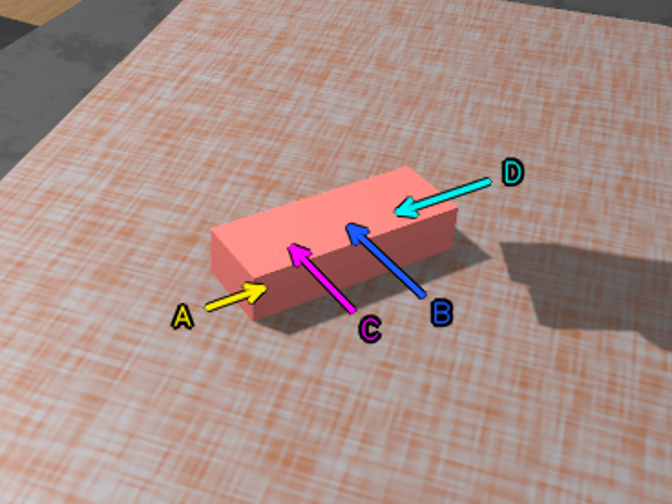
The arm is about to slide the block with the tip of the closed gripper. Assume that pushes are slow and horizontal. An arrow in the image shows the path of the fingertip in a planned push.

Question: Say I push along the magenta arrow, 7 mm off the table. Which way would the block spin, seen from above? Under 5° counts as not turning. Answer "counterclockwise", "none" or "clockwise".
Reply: clockwise
